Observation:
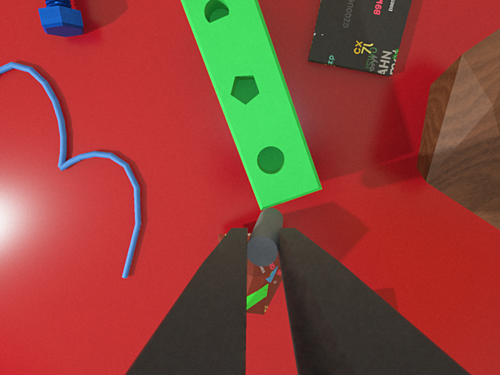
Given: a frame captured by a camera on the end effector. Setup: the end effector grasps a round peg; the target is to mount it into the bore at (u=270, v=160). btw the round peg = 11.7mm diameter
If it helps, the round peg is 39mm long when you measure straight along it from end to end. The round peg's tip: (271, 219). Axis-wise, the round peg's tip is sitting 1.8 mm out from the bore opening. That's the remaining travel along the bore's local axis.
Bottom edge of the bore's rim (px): (270, 174)
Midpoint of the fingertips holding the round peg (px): (263, 241)
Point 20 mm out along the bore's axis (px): (271, 165)
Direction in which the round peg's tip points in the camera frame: [0.15, -0.20, 0.97]
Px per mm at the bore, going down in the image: 2.1
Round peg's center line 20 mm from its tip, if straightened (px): (271, 233)
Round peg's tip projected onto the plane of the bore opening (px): (271, 218)
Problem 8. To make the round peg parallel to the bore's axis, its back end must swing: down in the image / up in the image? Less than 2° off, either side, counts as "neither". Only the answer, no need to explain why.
neither
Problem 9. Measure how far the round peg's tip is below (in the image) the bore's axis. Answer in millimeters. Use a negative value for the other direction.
28
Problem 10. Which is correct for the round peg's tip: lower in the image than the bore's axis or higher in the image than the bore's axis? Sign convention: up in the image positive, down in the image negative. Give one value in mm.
-28
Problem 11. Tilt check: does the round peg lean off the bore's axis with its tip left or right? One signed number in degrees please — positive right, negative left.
5
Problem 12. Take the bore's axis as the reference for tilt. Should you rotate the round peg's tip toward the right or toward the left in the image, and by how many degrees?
Toward the left, 5°
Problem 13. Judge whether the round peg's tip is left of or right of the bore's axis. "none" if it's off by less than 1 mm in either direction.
none
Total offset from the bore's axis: 28 mm
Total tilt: 5°
